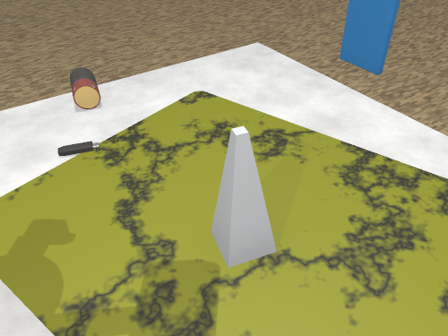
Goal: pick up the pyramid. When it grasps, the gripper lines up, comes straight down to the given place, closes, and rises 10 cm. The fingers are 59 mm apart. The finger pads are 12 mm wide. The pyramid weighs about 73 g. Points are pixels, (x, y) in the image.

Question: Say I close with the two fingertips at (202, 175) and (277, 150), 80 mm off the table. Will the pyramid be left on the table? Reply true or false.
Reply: false
